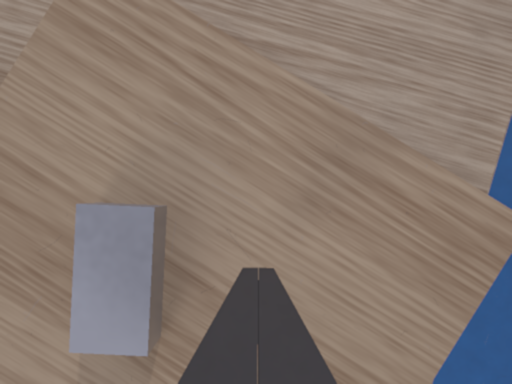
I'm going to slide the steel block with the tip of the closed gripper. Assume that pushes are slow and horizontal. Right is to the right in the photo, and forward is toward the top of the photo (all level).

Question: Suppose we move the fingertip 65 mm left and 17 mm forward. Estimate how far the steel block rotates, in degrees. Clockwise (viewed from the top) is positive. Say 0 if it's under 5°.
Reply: -41

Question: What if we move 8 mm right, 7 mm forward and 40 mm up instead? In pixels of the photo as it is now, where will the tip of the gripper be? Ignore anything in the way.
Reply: (283, 280)

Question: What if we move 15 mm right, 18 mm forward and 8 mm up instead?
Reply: (293, 235)
